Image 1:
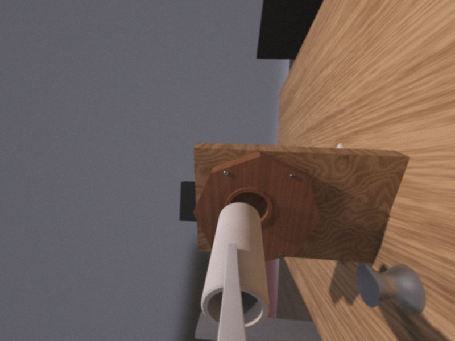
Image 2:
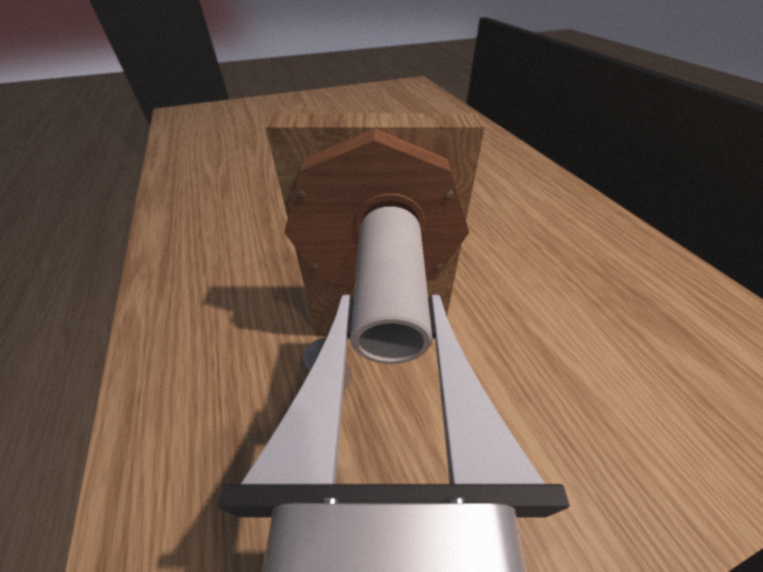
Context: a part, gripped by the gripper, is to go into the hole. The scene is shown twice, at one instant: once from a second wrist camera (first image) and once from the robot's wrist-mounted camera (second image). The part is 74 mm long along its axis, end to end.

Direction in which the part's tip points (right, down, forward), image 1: [0.07, -0.37, 0.92]

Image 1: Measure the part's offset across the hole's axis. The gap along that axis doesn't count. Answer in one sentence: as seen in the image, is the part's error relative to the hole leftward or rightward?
Its error is leftward.
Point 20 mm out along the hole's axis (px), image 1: (249, 222)
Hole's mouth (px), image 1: (248, 209)
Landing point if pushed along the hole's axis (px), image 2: (389, 214)
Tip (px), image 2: (389, 232)

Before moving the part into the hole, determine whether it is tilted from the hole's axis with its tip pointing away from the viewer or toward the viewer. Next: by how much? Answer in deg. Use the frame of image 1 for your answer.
0°
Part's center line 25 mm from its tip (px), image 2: (390, 262)
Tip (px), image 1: (239, 220)

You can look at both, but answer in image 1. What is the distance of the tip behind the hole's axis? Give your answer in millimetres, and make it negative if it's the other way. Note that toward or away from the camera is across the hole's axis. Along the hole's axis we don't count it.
0.1
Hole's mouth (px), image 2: (390, 225)
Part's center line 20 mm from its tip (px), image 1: (238, 236)
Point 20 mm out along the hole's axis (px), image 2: (390, 246)

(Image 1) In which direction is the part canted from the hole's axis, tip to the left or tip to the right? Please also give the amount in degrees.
0°
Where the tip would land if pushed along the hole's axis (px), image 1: (240, 208)
